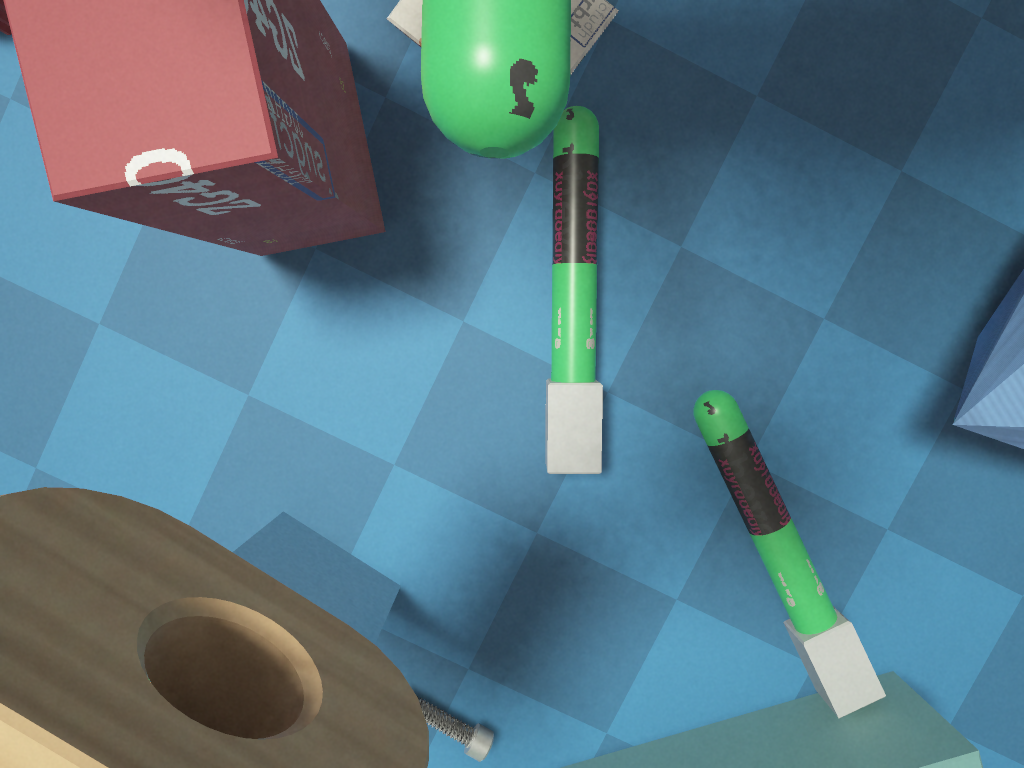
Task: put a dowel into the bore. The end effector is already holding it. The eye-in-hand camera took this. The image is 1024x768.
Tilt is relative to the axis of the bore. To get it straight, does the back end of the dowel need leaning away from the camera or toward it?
Toward the camera
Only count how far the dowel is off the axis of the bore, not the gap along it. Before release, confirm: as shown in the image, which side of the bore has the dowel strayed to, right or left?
Left
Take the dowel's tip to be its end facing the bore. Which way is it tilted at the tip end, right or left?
right
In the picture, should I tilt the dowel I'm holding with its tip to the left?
Yes
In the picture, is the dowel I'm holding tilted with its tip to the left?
No
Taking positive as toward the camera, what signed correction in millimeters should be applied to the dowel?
+7 mm
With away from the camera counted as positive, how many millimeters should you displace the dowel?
-7 mm
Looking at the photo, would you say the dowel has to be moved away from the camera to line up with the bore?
No
